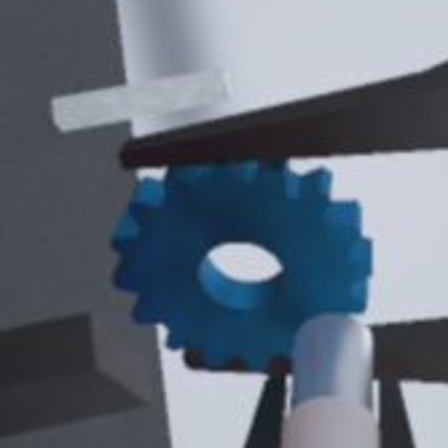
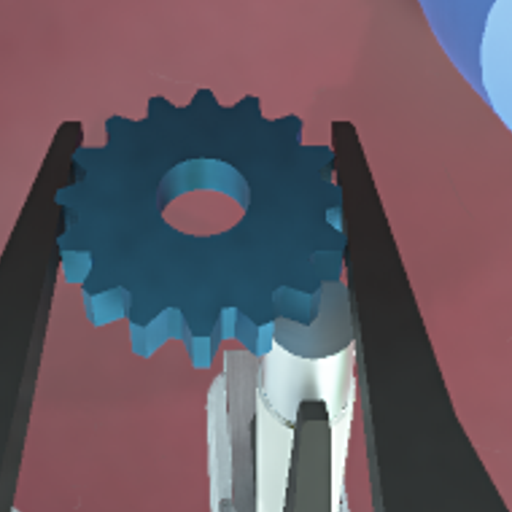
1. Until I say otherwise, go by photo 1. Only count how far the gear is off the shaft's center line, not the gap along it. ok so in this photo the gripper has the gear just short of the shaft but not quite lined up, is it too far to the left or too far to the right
too far to the left
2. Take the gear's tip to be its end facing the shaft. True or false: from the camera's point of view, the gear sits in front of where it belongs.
True
